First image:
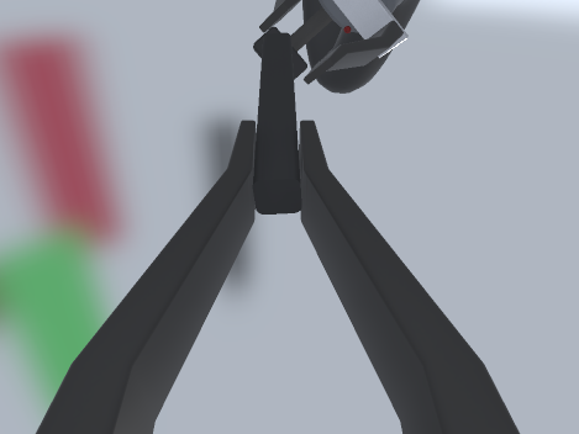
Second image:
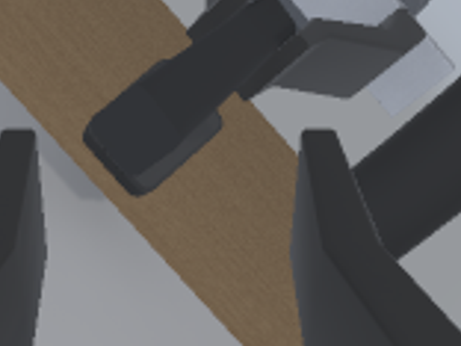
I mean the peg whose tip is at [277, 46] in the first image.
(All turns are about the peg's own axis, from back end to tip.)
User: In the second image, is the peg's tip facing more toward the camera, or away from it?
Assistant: Toward

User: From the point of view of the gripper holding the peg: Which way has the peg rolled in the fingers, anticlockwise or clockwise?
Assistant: Anticlockwise

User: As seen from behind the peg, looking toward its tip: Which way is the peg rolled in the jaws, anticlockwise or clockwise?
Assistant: Anticlockwise
